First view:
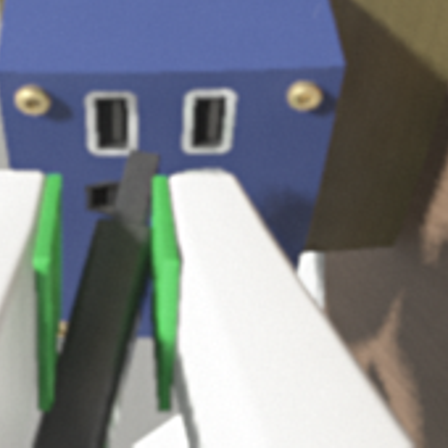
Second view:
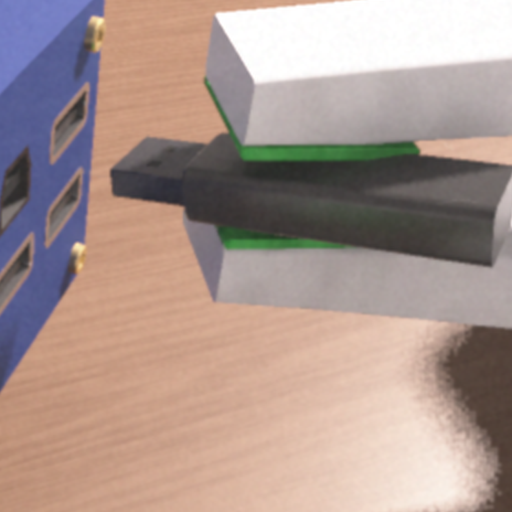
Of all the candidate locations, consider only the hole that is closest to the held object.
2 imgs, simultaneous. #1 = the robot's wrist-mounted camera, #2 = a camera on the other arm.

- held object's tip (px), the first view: (144, 171)
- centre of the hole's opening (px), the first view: (111, 124)
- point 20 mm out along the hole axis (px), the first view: (110, 229)
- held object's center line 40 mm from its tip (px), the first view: (78, 426)
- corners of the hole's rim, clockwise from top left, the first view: (93, 97), (128, 96), (129, 149), (96, 149)
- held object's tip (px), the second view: (129, 165)
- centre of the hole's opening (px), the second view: (69, 122)
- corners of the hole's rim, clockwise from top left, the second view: (86, 88), (84, 118), (52, 158), (54, 126)
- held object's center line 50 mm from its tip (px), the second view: (478, 212)
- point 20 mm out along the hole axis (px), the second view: (199, 155)
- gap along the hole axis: 9.6 mm
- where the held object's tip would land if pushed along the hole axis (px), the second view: (68, 149)
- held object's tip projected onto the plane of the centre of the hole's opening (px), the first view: (143, 122)
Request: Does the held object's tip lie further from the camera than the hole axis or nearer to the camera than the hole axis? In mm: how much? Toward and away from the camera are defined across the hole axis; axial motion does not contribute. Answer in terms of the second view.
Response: further, 2.8 mm
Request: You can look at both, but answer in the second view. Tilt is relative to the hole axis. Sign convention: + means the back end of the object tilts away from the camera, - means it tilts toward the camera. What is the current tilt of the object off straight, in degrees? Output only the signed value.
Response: -14
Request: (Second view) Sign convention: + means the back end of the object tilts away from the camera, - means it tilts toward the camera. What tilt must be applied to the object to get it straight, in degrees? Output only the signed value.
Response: +14
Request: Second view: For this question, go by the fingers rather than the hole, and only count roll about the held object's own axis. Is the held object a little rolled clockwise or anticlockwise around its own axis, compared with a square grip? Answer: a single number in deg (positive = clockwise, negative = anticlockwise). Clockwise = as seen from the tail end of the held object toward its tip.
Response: -1
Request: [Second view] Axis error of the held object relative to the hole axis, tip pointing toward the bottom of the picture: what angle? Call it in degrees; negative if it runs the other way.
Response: +6
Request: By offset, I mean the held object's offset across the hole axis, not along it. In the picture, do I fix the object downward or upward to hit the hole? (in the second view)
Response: Fix it upward in the picture.
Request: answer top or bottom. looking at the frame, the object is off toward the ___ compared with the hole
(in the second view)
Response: bottom
